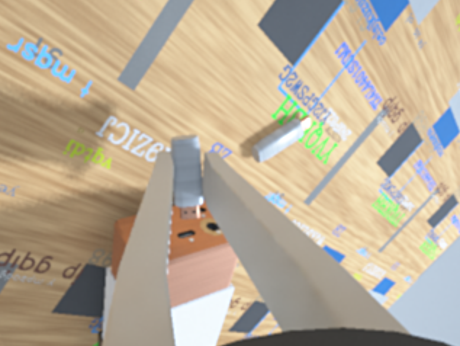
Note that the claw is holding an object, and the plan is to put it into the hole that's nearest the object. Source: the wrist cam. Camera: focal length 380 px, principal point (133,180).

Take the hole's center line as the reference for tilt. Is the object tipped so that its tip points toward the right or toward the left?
Its tip points toward the right.
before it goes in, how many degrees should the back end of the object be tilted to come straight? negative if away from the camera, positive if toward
+9.6°
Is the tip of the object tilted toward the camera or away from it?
toward
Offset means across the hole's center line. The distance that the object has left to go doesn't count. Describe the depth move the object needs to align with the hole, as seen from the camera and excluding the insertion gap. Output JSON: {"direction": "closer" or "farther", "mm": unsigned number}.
{"direction": "farther", "mm": 2.6}
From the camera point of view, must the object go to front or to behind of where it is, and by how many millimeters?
To behind, 2.6 mm
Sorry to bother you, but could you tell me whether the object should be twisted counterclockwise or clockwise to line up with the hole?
Counterclockwise
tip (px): (189,217)
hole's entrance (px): (186,234)
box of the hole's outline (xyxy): [177, 230, 194, 237]
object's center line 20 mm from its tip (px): (186,174)
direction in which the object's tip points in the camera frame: [0.12, 0.93, 0.35]
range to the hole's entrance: 17.6 cm
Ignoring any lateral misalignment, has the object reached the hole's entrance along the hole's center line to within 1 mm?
no
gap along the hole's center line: 11.4 mm
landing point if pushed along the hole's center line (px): (185,237)
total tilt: 17.0°
